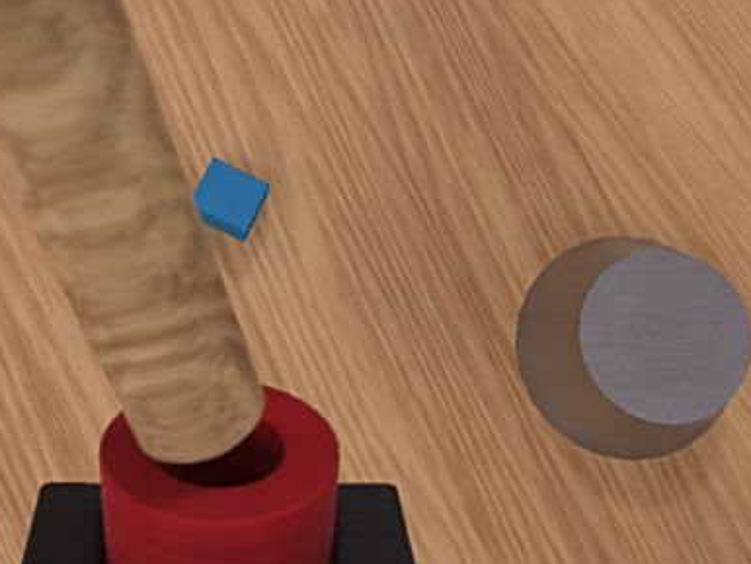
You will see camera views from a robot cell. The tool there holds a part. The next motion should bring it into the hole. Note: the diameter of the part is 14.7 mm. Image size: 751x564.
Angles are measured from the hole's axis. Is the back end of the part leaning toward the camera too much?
Yes

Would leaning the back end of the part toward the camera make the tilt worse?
Yes

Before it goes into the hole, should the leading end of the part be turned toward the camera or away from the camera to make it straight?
toward

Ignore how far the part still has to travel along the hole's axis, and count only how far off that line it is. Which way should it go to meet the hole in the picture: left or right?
Right

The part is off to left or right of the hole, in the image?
Left

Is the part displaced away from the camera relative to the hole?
No

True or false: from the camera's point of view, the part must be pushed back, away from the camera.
True

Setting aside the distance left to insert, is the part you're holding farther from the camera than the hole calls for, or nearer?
Nearer

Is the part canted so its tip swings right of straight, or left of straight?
Right

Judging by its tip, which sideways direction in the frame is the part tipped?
Right

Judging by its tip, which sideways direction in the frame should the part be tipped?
Left
